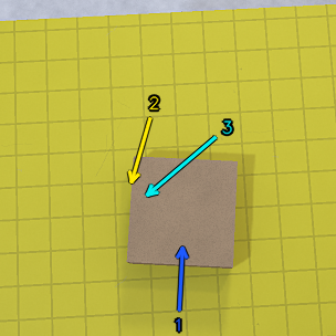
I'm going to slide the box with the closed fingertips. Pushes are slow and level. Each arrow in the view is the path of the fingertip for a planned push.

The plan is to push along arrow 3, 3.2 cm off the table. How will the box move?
It slides, and turns counterclockwise by about 30° (seen from above).
